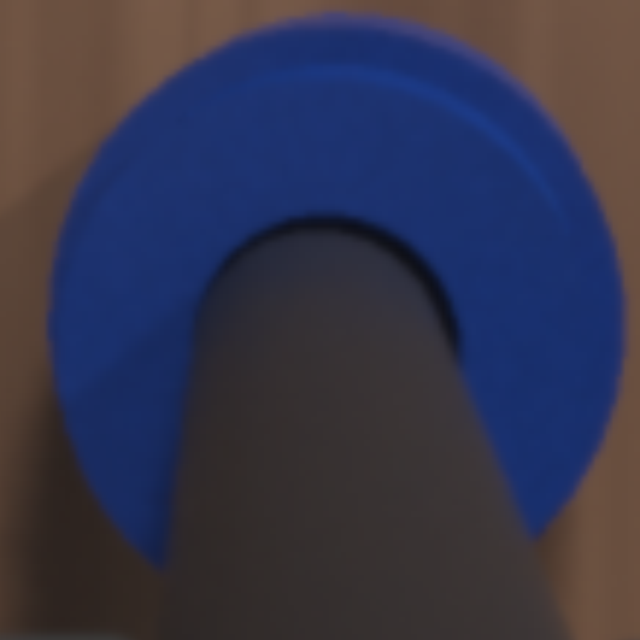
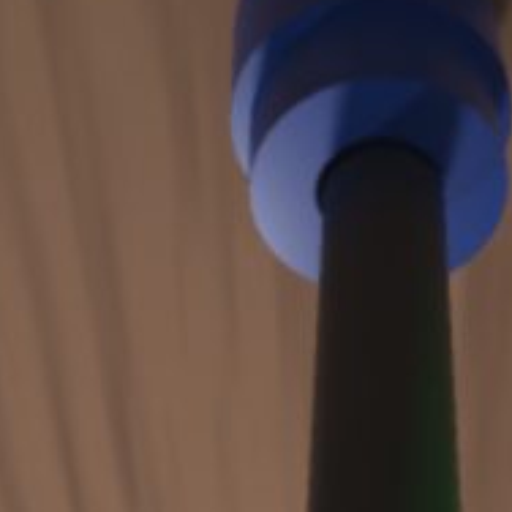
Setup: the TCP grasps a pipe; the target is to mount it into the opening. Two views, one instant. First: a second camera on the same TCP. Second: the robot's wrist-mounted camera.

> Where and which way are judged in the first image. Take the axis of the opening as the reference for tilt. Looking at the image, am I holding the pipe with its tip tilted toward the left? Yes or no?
Yes

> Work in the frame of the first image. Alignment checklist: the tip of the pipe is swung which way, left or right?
left

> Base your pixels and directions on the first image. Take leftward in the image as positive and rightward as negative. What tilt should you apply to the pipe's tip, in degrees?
-4°
